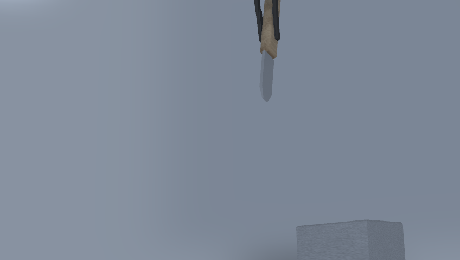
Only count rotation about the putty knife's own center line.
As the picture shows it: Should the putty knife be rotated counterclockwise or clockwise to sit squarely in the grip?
Clockwise
